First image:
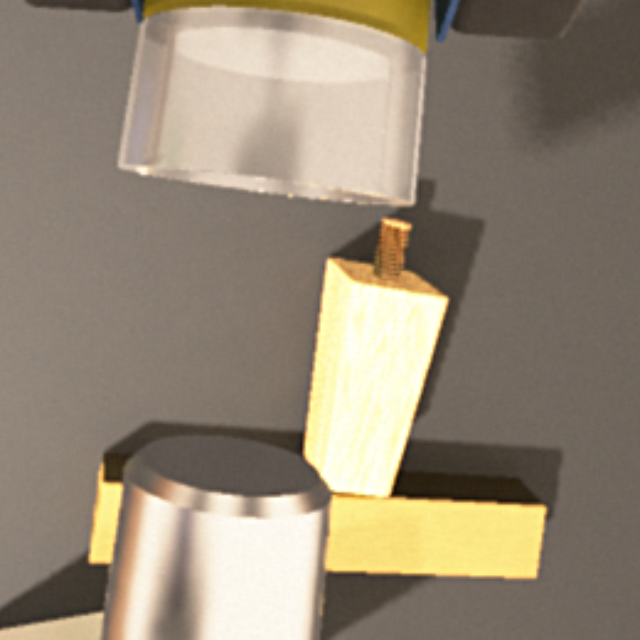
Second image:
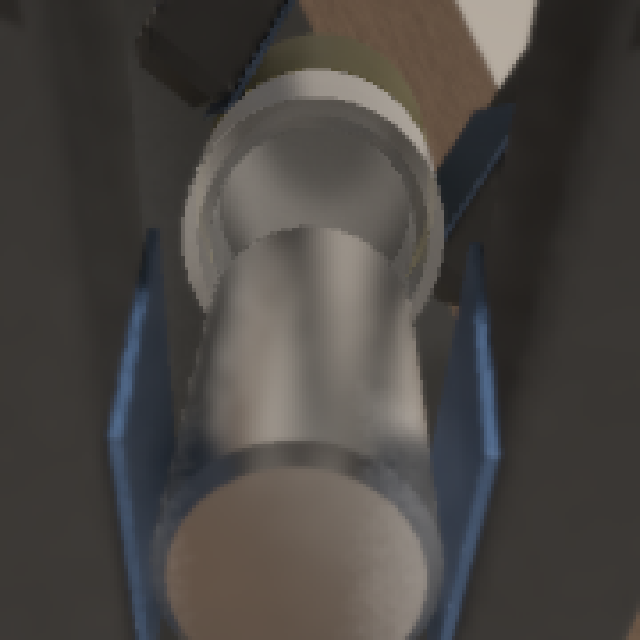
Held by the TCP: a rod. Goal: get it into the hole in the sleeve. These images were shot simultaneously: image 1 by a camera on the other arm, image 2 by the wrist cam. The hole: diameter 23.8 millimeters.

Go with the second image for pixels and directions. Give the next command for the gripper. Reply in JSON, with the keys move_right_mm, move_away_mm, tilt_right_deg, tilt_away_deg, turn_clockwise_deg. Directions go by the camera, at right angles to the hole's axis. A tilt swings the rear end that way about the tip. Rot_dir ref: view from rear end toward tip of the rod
{"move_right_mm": -0.1, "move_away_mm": 0.1, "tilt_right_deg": 0, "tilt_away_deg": 0, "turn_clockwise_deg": 0}
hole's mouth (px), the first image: (264, 186)
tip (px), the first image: (230, 462)
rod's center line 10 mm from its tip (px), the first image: (217, 578)
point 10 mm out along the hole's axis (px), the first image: (252, 286)
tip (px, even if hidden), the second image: (309, 329)
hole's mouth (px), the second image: (312, 244)
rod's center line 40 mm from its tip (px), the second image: (297, 547)
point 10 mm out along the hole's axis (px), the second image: (311, 273)
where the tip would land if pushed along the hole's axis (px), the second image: (313, 243)
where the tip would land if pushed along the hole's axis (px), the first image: (264, 186)

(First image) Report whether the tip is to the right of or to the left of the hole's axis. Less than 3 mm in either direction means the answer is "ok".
ok
